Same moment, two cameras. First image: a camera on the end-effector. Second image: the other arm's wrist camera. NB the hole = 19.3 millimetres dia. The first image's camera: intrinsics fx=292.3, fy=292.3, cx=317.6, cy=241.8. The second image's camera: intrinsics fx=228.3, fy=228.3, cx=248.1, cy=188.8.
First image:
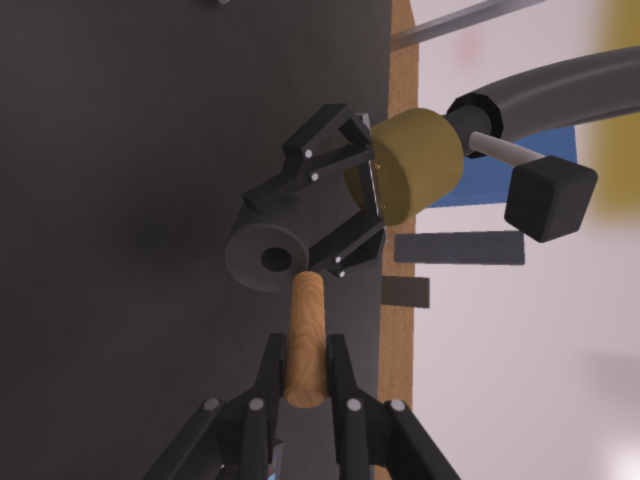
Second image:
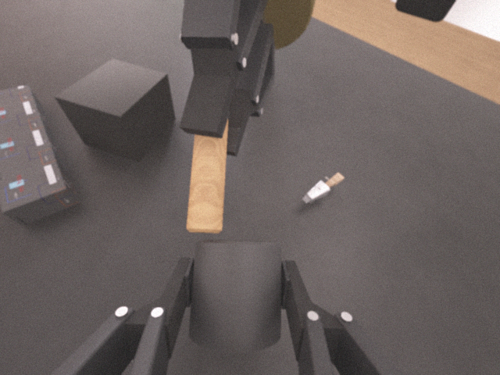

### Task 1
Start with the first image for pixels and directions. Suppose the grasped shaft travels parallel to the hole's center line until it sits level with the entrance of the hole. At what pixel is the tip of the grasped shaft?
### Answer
(308, 277)
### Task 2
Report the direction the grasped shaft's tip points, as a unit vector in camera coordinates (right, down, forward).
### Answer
[-0.01, -0.56, 0.83]
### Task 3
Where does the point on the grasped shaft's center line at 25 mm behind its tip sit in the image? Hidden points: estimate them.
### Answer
(307, 310)
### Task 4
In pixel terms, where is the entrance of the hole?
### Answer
(276, 260)
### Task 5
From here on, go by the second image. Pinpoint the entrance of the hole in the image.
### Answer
(238, 240)
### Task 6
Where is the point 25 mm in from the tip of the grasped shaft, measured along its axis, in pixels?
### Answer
(207, 187)
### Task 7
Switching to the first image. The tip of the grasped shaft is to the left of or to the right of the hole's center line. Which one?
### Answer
Right
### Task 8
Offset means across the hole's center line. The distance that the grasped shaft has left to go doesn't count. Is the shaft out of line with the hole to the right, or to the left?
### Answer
right
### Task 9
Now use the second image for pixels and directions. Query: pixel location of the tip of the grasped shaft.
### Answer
(204, 232)
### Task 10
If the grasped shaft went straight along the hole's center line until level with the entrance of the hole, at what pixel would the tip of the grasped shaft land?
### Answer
(203, 239)
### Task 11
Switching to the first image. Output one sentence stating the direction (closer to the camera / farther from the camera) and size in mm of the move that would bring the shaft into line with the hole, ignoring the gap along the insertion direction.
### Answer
Move it 11.6 mm closer to the camera.
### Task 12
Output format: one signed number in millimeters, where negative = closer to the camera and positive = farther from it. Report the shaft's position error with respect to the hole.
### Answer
11.6
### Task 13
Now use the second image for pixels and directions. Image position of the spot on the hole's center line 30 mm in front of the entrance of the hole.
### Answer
(240, 192)
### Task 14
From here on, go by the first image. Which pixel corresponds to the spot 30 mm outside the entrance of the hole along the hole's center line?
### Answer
(270, 294)
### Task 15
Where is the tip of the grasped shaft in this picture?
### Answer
(308, 281)
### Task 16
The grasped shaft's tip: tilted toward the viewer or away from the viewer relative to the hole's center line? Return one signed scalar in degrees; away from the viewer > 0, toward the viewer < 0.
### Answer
0
